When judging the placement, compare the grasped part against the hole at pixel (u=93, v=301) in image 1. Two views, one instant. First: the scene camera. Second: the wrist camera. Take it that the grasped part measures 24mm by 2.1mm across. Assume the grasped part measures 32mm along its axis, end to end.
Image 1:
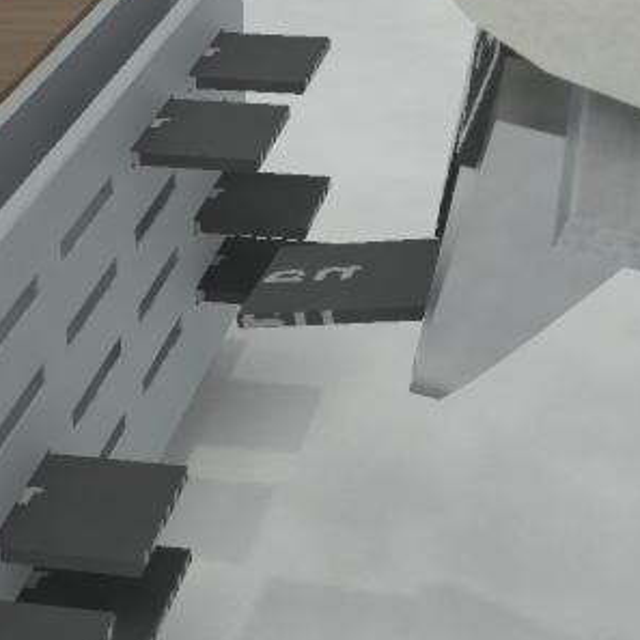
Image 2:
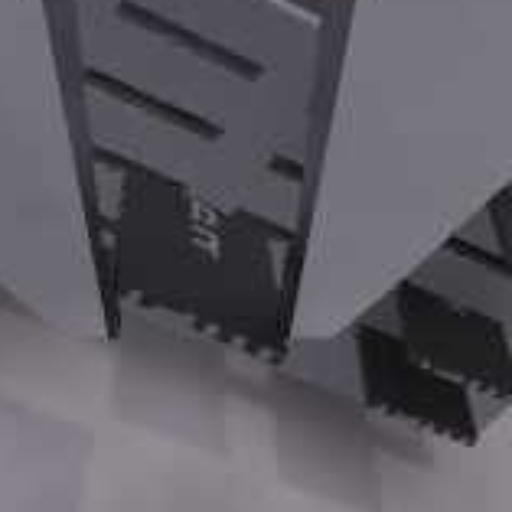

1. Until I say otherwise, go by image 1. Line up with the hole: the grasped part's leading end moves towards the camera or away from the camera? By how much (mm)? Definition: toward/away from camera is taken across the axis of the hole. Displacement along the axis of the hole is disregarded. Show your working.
Image 1: leading end at (259, 286), hole at (93, 301)
Image 2: leading end at (194, 204), hole at (153, 106)
Let g be the gap along the axis, d the offset away from image 1's camera, and s the offset downward in image 1
s ≈ -4.0 mm
In image 1 it looks 23.5 mm out along the axis: 0.96 g + 0.28 d = 23.5
In image 2 it looks 6.9 mm across the axis (right is positive): 0.64 d - 0.77 s = 6.9
Solving: g = 22.7 mm, d = 6.0 mm
Answer: 6.0 mm towards
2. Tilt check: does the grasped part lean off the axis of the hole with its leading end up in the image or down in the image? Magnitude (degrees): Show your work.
Leading end at (259, 286)
20 mm back along its center line: (395, 279)
If it were straight, that would be at (397, 296)
The difference has a component of 16.9 px up in the image
At about 7.1 px/mm, that's 16.9 / 7.1 = 2.4 mm
Its back end leans asin(2.4 / 20) = 7° that way, so its leading end points down in the image
Answer: 7° down
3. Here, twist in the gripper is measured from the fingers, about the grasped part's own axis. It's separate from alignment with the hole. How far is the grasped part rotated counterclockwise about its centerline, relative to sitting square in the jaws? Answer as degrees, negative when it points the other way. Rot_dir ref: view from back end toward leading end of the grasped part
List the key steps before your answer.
Across its leading end, its midline runs from (258, 279) to (261, 293)
Square in the fingers, that would run from (257, 282) to (261, 290)
So it's rolled about 29° clockwise
Answer: -29
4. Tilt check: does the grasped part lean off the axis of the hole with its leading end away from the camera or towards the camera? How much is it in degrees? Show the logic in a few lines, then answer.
If it were straight, the grasped part would be seen about 78° from end-on
It's seen about 72° from end-on
Its back end leans 78 - 72 = 6° towards the camera, so its leading end points away from the camera
Answer: 6° away
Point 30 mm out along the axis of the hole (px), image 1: (299, 317)
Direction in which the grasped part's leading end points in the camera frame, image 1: [-0.95, 0.05, 0.32]
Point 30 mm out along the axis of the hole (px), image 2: (146, 221)
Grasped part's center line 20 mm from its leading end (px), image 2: (198, 274)
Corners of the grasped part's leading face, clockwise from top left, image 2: (125, 164), (267, 232), (260, 242), (118, 175)
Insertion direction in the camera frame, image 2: [0.00, -0.68, 0.73]
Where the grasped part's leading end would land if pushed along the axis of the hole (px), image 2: (194, 120)
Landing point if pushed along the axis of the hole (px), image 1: (107, 275)
